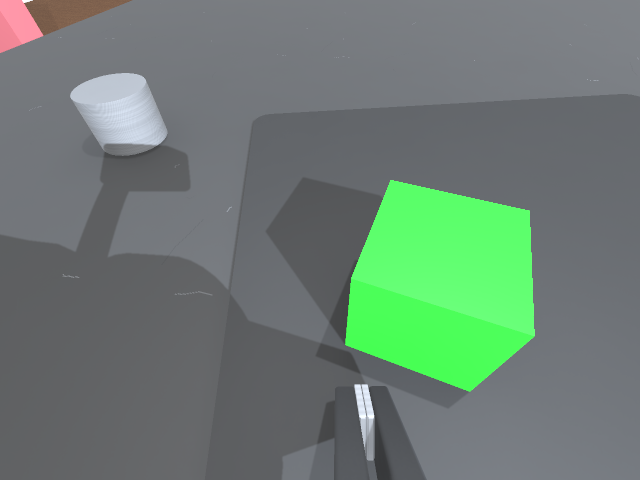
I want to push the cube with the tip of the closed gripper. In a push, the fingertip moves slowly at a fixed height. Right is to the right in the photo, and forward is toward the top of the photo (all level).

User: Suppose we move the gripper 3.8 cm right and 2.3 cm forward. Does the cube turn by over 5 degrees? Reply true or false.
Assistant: true
